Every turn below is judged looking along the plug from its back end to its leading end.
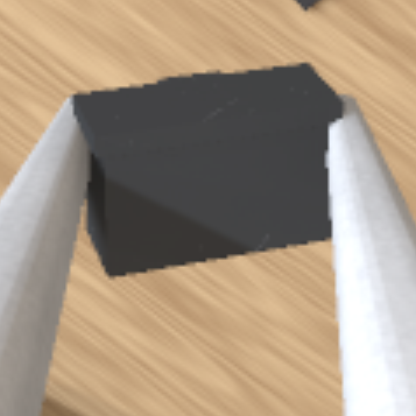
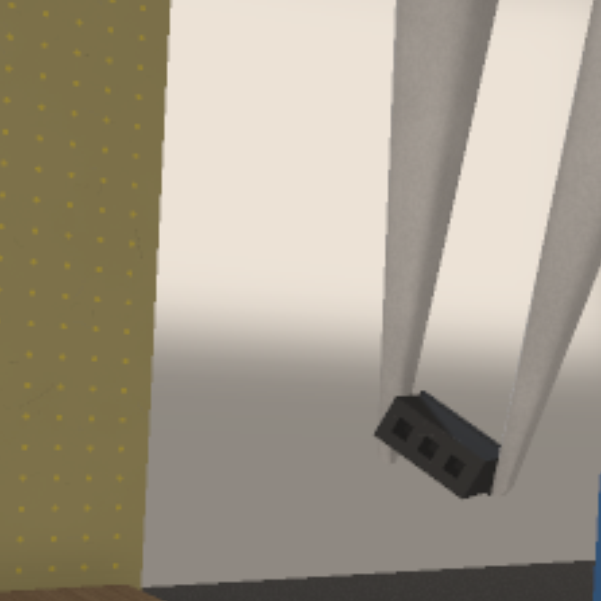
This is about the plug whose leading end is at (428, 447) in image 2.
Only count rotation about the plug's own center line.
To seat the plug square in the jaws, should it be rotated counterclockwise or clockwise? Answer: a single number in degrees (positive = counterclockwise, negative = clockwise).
-19
